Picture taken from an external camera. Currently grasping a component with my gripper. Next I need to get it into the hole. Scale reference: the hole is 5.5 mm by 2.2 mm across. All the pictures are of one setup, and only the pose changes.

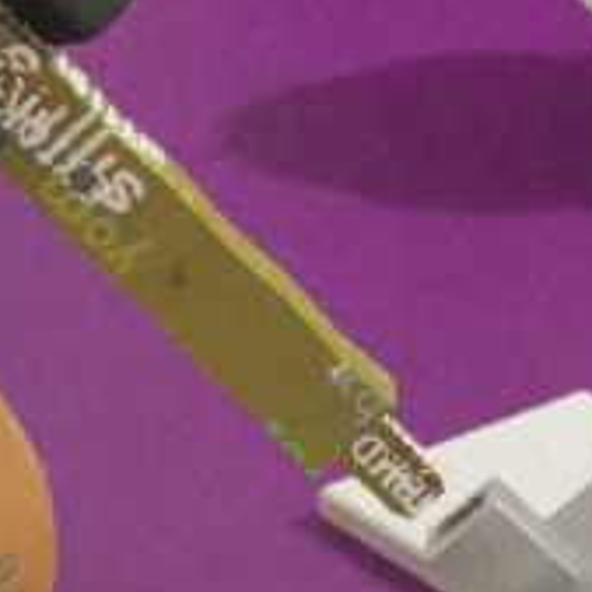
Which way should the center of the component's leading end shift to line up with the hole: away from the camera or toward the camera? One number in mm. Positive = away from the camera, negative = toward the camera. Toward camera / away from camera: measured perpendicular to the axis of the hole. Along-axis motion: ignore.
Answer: -1.8
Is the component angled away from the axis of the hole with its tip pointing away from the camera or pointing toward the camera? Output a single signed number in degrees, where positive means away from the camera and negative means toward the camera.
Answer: +1
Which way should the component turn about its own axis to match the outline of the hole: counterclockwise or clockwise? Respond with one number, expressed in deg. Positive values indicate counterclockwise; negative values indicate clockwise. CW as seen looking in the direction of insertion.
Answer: -5
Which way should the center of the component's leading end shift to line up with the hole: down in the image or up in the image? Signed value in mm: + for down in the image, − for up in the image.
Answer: -0.9
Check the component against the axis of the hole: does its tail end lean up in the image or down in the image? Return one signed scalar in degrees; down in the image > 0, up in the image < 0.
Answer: -2
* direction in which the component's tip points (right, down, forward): [0.63, 0.68, 0.38]
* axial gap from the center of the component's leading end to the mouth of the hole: 2.2 mm

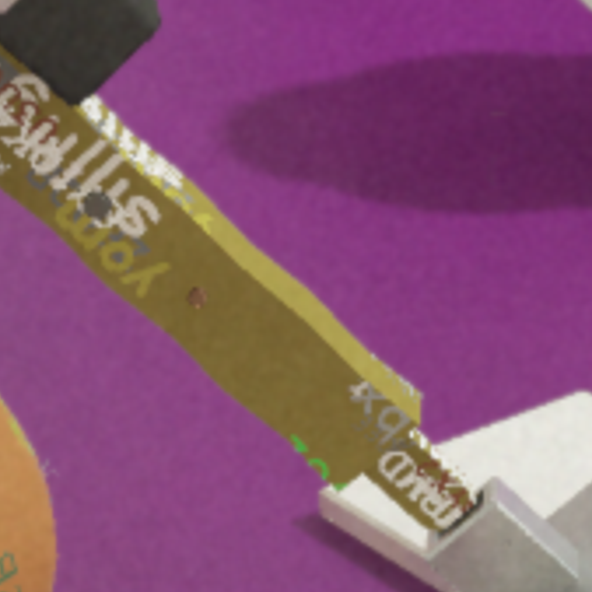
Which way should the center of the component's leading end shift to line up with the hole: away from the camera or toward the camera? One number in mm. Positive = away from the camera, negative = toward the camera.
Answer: 0.0
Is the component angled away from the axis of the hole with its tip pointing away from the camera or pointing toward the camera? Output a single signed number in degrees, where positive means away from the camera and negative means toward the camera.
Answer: 0
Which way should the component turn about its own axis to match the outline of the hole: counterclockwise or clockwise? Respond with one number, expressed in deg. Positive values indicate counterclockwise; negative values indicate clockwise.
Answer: 0
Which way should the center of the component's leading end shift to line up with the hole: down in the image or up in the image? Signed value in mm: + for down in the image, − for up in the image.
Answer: 0.0
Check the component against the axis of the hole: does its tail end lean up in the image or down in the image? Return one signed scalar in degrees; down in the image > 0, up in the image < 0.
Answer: 0
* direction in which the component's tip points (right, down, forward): [0.66, 0.65, 0.37]
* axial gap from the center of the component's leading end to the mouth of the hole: 0.2 mm

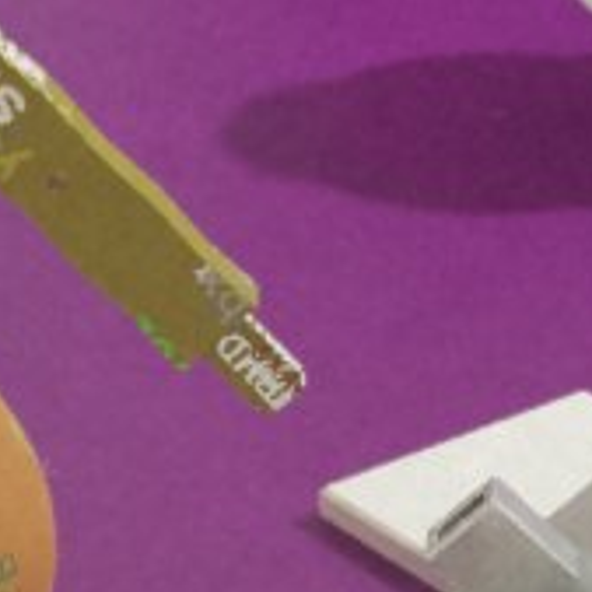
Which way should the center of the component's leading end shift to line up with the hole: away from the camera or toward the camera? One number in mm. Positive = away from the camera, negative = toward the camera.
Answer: -34.3
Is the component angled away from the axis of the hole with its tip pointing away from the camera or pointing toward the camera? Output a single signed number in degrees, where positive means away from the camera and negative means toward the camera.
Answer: -1
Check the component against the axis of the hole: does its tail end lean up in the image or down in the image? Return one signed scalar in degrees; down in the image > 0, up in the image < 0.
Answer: -2
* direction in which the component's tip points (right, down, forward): [0.63, 0.69, 0.36]
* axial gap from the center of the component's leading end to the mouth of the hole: 7.6 mm

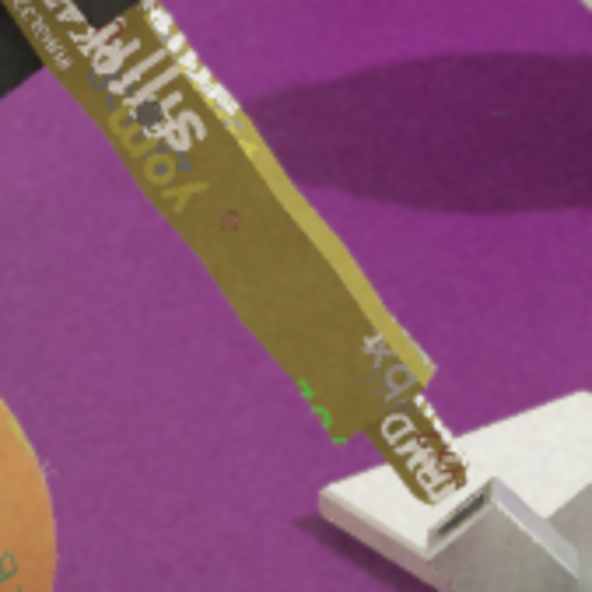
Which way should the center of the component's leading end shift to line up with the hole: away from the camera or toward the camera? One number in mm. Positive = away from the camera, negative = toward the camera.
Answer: -2.8
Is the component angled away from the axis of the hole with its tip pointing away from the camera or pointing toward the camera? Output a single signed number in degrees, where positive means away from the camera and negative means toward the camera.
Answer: -9
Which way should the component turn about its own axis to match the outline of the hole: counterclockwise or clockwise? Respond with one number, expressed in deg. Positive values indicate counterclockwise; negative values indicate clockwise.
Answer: +1
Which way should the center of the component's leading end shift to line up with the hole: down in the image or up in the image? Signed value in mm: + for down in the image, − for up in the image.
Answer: +1.1
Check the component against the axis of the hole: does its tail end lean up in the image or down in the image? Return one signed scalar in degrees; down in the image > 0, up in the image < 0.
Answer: -10
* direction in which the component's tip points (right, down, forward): [0.57, 0.79, 0.20]
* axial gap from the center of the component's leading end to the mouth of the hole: 0.8 mm
